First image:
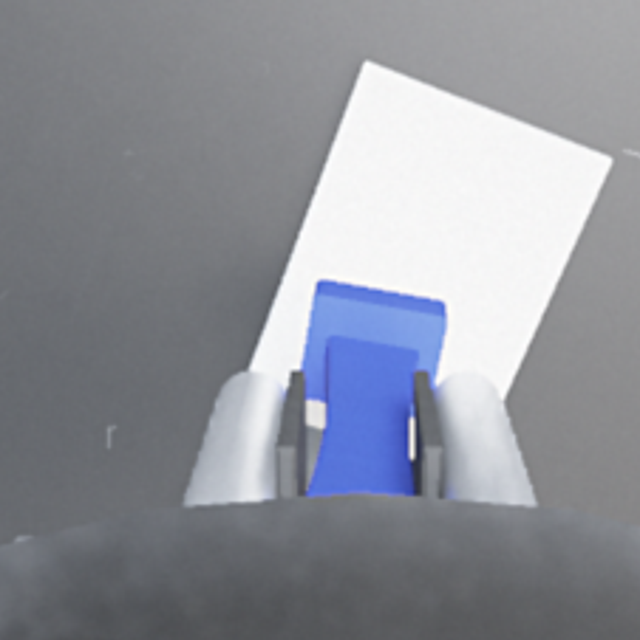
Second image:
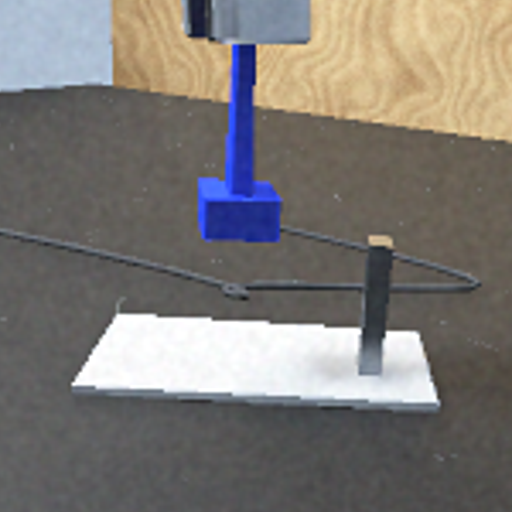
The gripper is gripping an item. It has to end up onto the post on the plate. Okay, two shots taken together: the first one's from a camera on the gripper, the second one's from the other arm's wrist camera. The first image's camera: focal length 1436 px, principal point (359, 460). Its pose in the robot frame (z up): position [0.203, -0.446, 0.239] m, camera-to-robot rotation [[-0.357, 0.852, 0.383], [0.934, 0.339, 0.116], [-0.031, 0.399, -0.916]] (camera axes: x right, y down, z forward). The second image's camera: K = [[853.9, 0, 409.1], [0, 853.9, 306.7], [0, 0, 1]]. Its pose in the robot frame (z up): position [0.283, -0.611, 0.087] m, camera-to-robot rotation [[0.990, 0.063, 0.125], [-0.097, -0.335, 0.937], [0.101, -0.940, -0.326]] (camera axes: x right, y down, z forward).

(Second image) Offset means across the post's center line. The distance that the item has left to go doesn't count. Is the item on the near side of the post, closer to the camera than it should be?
Yes
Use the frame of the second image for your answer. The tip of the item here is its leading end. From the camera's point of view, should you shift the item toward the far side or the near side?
The far side
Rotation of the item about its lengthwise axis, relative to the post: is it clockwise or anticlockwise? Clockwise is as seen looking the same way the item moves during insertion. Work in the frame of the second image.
anticlockwise
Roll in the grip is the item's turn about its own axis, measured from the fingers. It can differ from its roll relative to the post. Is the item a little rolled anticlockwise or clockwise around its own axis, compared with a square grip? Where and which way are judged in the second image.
clockwise
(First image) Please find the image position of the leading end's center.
(372, 338)
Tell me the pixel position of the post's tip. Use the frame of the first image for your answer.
(309, 520)
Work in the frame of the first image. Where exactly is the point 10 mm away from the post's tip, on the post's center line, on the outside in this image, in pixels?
(305, 549)
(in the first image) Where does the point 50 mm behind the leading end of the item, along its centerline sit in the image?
(363, 476)
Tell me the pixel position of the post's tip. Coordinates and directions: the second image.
(380, 240)
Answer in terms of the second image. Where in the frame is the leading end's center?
(237, 229)
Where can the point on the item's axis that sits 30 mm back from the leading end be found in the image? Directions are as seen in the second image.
(242, 90)
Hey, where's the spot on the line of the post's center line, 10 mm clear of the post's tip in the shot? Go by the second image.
(384, 197)
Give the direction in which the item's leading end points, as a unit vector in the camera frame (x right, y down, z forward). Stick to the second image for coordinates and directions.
[-0.10, 0.94, 0.33]
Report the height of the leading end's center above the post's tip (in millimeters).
1 mm
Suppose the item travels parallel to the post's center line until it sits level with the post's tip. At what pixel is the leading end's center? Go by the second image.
(237, 232)
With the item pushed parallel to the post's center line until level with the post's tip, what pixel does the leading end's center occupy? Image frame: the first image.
(372, 337)
